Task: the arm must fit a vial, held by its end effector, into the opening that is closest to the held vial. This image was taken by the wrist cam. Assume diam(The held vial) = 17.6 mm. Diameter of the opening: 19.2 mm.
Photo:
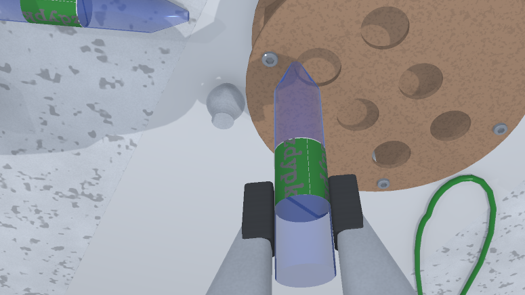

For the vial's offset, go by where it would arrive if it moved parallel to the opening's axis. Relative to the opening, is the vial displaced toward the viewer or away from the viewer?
Toward the viewer

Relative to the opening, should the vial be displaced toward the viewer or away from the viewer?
Away from the viewer

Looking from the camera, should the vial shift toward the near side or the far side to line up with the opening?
Far side

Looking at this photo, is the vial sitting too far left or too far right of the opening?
It's sitting too far left.

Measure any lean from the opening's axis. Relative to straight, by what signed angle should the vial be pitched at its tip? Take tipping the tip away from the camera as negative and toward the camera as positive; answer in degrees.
-9°

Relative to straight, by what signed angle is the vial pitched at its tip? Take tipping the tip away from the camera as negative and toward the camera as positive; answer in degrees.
+9°

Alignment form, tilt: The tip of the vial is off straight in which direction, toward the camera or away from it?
The tip is off straight by 9° toward the camera.
